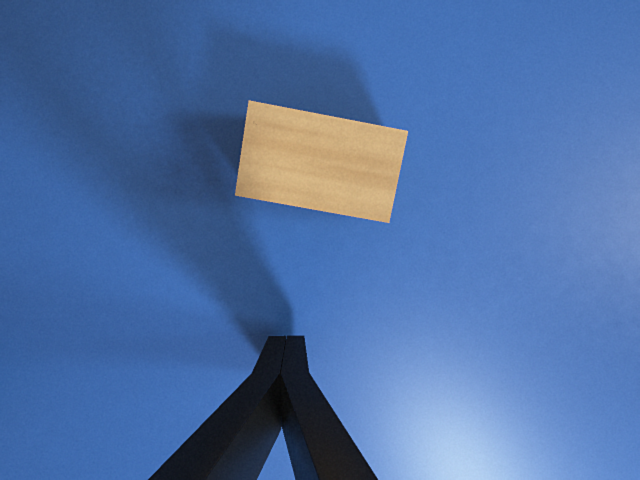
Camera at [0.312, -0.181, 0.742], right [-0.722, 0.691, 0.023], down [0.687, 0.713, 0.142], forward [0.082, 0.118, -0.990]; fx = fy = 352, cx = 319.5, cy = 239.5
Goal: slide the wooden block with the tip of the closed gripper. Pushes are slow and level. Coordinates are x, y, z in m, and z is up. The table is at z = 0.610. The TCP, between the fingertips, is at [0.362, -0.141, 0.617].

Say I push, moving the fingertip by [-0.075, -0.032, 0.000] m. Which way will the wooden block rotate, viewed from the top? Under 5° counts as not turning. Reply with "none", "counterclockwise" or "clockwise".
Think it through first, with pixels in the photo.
The push goes from [286, 359] to [377, 155].
In the photo, it goes mostly up.
The center of mass is at [320, 166].
The push's line passes right of the center of mass.
Pushing up, right of the center of mass, turns it counterclockwise.
Answer: counterclockwise
